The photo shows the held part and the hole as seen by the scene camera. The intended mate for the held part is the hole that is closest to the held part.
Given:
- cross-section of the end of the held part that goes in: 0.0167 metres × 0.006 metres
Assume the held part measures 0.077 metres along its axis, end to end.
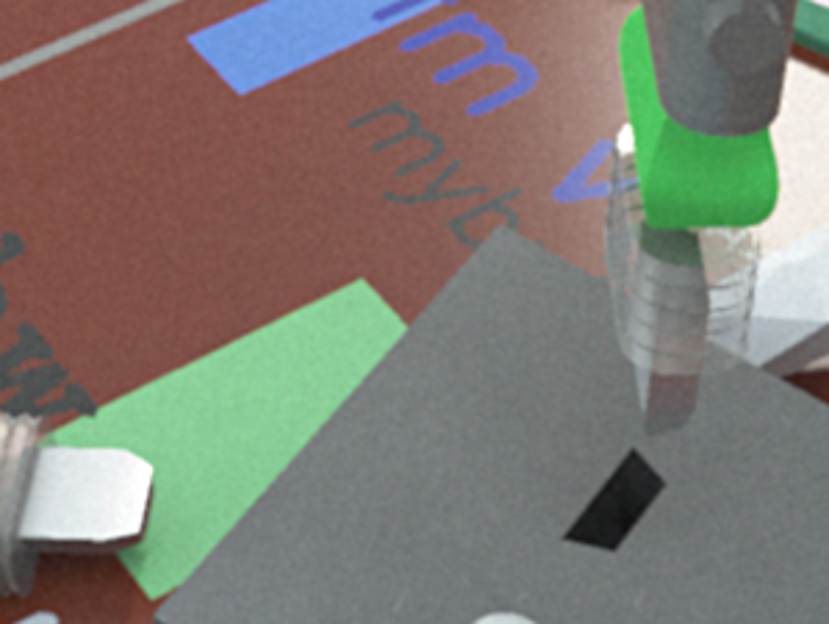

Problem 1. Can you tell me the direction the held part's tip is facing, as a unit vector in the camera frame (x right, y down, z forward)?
[-0.07, 0.69, 0.72]
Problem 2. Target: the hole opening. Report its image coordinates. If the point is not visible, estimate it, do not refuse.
[619, 504]
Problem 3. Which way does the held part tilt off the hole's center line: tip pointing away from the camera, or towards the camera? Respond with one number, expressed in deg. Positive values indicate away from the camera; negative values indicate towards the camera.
-11
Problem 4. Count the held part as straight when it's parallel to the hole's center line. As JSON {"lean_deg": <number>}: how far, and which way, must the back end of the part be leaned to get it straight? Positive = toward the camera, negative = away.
{"lean_deg": 11}
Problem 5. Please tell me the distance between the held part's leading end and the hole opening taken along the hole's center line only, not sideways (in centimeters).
2.18 cm
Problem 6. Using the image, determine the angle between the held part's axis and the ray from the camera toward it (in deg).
49 deg
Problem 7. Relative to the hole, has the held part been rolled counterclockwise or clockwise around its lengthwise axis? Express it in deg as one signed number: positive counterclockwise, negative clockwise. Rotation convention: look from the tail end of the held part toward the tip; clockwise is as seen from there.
35
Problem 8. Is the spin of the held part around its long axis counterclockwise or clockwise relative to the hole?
Counterclockwise
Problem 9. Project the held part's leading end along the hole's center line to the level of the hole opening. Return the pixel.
[631, 512]
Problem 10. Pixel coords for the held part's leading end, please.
[659, 402]
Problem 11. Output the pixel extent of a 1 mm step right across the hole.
8.3
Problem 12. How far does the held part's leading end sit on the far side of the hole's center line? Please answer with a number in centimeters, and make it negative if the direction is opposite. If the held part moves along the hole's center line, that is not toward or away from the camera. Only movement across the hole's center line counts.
-0.06
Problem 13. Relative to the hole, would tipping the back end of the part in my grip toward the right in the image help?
Yes
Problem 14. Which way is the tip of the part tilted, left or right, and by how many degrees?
Right, 5 degrees
